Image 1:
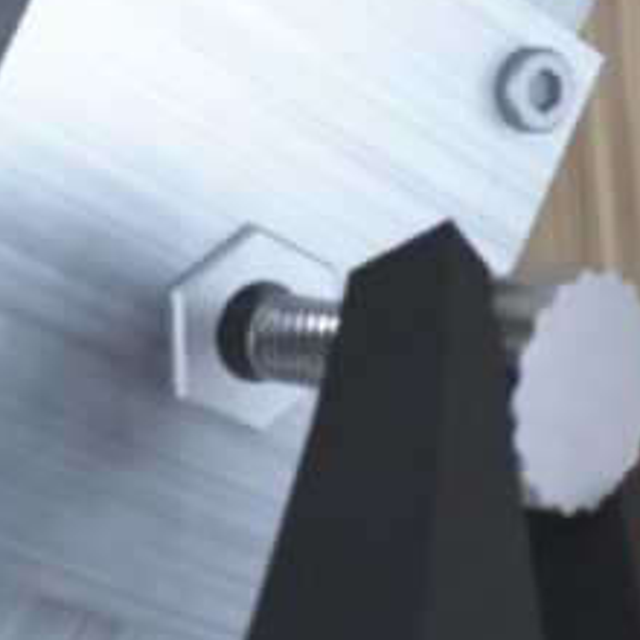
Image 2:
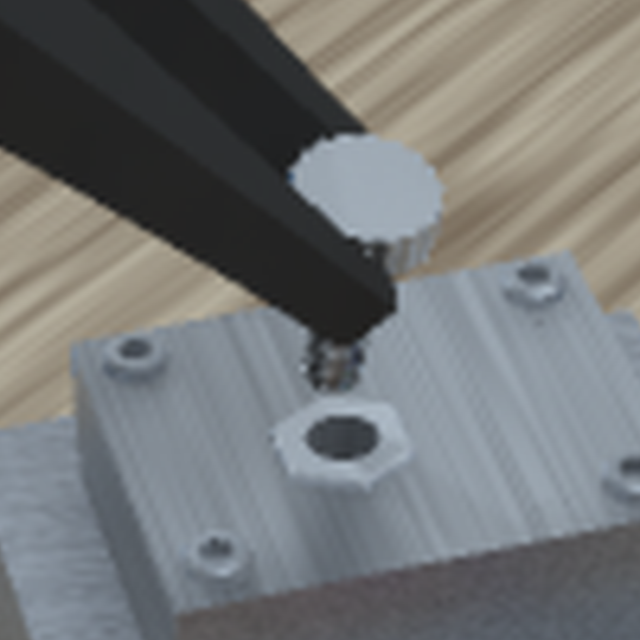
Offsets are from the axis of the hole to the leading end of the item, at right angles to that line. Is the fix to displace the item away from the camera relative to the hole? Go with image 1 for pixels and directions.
Yes
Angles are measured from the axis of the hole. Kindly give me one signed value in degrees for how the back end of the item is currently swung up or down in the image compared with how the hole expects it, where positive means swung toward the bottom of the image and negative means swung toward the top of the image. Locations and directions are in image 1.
-6°
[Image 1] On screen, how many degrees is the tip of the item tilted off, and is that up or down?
6°, down
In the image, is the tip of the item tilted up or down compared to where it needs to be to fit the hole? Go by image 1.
down
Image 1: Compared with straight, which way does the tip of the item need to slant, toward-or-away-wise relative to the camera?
Away from the camera
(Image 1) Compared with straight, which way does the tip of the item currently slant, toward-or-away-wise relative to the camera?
Toward the camera
